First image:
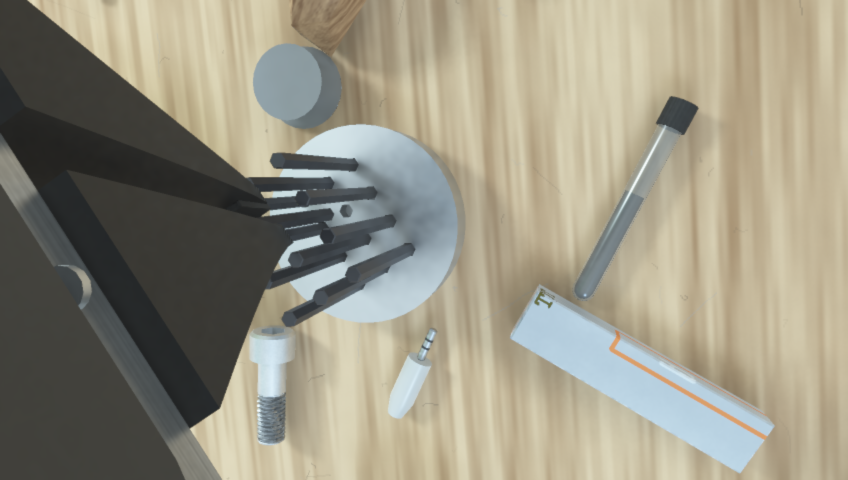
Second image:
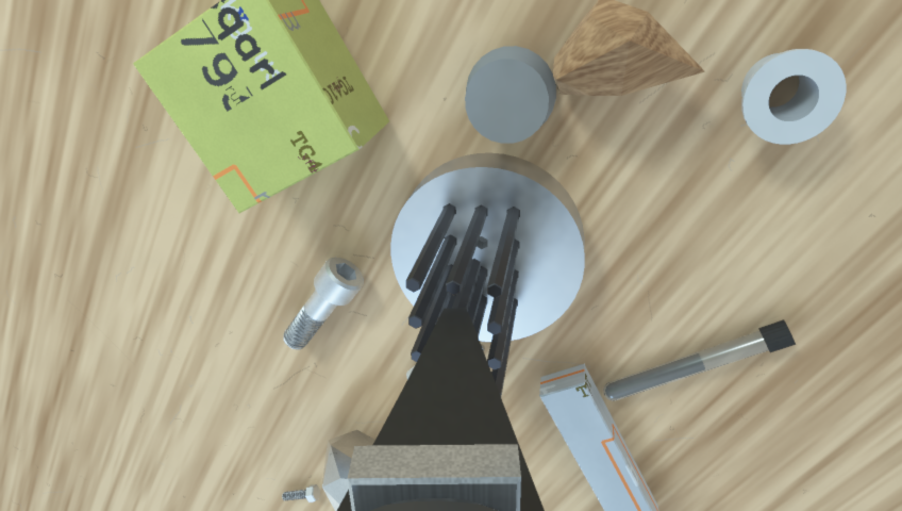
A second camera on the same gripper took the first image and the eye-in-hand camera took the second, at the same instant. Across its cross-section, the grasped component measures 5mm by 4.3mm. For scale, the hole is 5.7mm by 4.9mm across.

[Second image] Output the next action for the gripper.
It's lined up and straight, so push it straight in.
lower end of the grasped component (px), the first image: [328, 214]
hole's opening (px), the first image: [346, 210]
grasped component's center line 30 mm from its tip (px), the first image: [288, 220]
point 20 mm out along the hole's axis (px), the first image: [324, 214]
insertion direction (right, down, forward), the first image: [0.23, -0.11, 0.97]
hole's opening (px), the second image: [481, 242]
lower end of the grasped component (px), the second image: [474, 264]
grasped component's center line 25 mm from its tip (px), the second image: [462, 299]
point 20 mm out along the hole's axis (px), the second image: [473, 267]
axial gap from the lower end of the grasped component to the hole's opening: 17 mm
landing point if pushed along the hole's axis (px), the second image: [481, 243]
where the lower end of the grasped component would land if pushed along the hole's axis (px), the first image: [346, 211]
